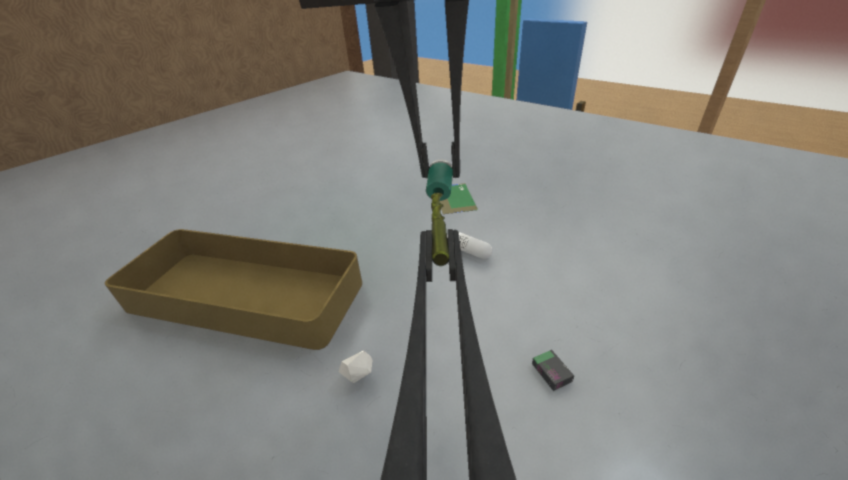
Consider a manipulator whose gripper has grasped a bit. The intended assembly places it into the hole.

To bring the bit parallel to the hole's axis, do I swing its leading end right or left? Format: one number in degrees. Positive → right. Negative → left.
4
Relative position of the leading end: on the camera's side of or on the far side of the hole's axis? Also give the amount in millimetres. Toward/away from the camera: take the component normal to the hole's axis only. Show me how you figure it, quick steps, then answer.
Leading end at (436, 195), hole at (438, 192)
Gap along the axis ≈ 24.7 mm
Pushed straight in, it lands at (440, 167)
Its miss has a component of 24.7 px towards the camera
Scale that way ≈ 1.27 px/mm
Offset = 24.7 / 1.27 = 19.4 mm
Answer: 19.4 mm to the camera's side
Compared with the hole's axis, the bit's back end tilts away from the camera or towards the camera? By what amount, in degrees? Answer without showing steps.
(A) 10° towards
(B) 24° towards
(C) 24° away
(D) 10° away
B
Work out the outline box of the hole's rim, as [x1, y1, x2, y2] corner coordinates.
[432, 187, 444, 196]
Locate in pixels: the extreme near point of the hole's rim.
(438, 187)
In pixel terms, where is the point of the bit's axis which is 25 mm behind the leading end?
(437, 212)
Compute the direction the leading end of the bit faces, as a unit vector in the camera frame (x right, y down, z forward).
[-0.01, -0.44, 0.90]
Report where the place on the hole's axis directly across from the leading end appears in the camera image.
(434, 220)
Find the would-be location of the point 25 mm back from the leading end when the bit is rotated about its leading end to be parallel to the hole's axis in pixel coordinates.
(432, 229)
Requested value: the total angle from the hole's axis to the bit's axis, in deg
24
